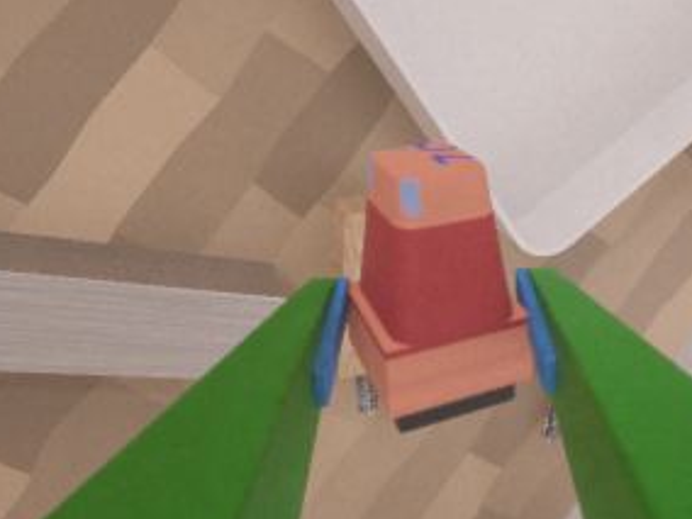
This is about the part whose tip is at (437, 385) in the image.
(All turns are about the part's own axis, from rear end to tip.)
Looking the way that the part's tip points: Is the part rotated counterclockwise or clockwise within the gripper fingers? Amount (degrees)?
Counterclockwise, 19°
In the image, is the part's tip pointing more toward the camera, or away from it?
Away
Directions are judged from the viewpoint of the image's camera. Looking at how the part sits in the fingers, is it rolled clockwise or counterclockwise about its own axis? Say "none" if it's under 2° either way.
Counterclockwise
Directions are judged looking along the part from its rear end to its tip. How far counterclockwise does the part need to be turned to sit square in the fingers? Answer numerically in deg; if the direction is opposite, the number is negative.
-19
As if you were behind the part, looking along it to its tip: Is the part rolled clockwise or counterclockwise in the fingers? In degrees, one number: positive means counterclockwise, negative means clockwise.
19
